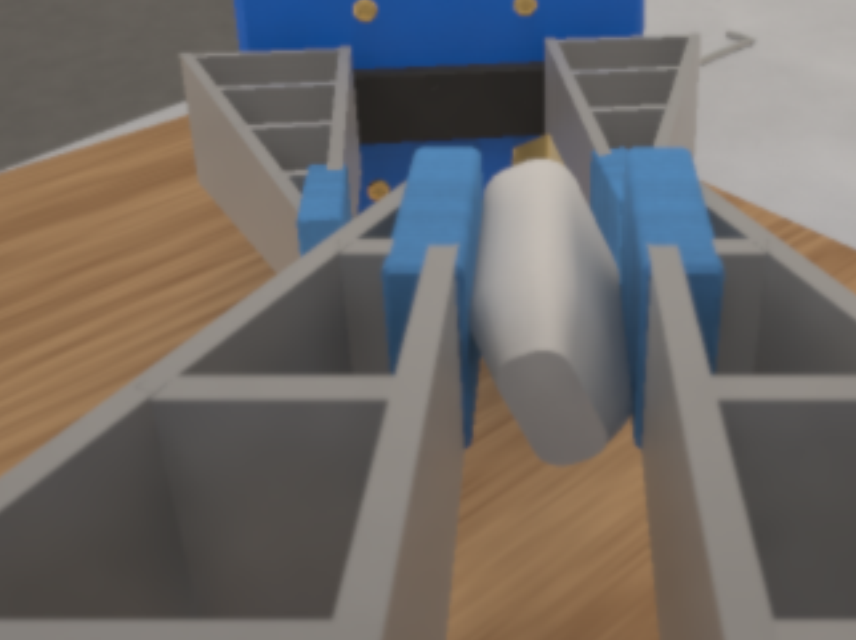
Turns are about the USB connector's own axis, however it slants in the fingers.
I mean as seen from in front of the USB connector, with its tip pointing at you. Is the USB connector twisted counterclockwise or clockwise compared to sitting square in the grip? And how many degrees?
24° clockwise
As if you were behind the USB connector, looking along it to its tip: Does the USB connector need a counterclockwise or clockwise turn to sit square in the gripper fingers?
Clockwise
